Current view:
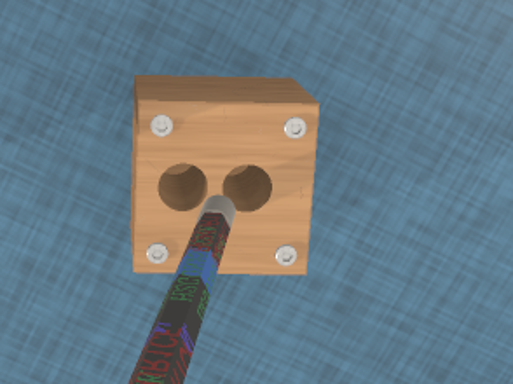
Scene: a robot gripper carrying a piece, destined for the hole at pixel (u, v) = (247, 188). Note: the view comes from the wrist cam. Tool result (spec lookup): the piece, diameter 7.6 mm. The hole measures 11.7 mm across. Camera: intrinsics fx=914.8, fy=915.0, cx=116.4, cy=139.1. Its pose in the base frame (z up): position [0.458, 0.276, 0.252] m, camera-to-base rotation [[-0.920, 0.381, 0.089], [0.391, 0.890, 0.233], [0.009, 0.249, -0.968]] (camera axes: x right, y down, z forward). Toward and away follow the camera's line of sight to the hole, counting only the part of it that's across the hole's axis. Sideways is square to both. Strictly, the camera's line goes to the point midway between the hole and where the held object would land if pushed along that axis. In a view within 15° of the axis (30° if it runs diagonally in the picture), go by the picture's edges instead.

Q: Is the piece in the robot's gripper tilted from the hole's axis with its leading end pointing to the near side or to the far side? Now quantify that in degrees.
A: Far side, 7°

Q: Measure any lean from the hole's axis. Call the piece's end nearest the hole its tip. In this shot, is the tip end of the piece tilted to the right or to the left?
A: It's tilted to the right.

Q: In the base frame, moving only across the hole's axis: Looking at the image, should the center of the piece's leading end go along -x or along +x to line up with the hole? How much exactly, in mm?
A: -x, 7.8 mm

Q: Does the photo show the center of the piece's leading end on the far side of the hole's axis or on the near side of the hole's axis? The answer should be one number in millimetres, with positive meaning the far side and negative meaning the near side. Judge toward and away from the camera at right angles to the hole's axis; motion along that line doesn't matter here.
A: 1.2

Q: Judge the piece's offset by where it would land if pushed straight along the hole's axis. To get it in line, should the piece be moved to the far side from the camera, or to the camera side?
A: To the camera side, 1.2 mm.

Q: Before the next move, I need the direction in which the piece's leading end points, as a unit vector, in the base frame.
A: [-0.19, 0.11, -0.97]

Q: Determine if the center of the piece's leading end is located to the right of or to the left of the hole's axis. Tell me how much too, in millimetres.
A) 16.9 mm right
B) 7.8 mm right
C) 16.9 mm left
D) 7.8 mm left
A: D

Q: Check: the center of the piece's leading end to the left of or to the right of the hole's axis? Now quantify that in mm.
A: Left, 7.8 mm

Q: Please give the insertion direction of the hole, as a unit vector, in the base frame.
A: [0.00, 0.00, -1.00]
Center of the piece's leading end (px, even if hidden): (219, 209)
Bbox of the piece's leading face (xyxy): [207, 197, 231, 221]
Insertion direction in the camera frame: [-0.01, -0.25, 0.97]
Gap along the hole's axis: 2.5 mm
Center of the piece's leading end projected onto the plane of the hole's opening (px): (218, 205)
